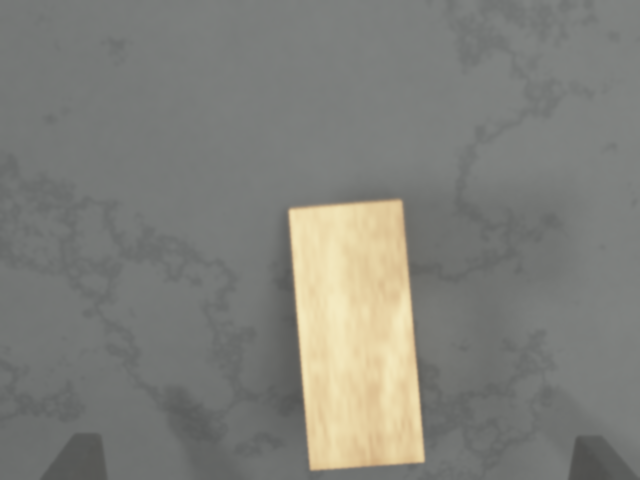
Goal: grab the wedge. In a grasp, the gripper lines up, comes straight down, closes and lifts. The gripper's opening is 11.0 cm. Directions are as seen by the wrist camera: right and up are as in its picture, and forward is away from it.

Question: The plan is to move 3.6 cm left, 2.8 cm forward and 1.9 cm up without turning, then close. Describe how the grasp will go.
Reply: A finger hits the wedge on the way in.
